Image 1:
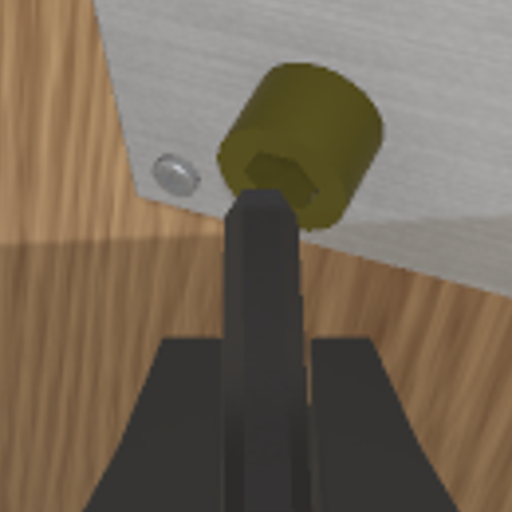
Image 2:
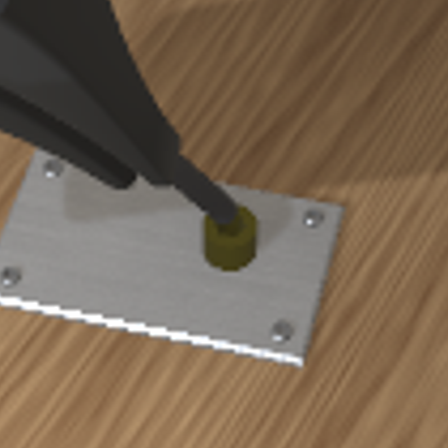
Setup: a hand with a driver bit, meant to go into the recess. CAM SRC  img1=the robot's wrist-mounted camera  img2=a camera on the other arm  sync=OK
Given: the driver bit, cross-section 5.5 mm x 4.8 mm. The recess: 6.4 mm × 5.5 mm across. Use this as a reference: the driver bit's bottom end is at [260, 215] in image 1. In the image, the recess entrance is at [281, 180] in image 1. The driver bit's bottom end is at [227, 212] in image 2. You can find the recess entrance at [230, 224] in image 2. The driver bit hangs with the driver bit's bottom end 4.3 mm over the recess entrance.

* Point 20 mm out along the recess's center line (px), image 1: [163, 379]
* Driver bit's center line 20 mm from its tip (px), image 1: [264, 371]
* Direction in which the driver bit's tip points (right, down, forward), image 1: [0.00, -0.43, 0.90]
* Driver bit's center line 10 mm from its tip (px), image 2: [201, 190]
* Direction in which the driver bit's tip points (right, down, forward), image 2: [0.51, 0.31, 0.80]
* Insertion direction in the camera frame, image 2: [0.01, 0.54, 0.84]
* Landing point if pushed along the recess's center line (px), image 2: [227, 227]
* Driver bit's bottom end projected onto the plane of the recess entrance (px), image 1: [284, 175]
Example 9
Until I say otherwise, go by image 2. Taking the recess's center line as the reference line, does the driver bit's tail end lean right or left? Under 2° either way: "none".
Left
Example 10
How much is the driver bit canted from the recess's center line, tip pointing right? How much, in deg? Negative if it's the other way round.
30
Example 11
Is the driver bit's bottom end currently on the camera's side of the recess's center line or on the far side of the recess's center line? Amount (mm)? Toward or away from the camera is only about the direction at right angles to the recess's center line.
1 mm to the camera's side
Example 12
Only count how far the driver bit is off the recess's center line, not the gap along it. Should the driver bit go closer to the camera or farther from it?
Farther
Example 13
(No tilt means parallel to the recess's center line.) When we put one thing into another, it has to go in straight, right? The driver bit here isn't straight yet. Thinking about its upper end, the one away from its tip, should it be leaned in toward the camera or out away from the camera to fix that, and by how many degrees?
Out away from the camera, 12 degrees.
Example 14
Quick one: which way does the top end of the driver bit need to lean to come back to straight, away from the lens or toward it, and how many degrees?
Away from the lens, 12°
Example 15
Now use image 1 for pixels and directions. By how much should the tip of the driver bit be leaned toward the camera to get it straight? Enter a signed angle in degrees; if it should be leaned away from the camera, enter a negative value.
28°
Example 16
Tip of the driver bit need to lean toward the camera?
Yes
